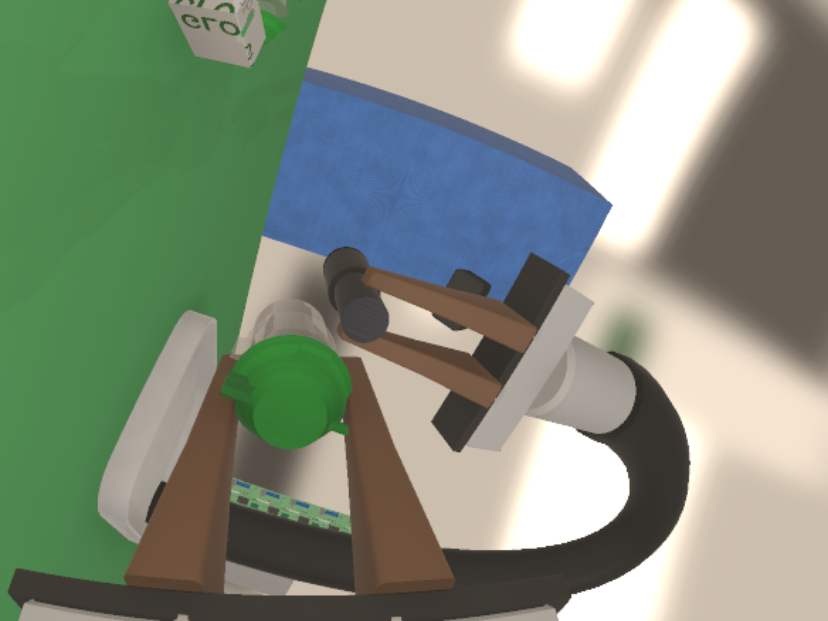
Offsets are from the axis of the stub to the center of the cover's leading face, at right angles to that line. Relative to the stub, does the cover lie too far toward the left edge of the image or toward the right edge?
It lies too far toward the left edge.
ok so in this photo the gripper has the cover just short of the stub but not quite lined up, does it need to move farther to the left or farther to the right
farther to the right
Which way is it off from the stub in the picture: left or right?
Left
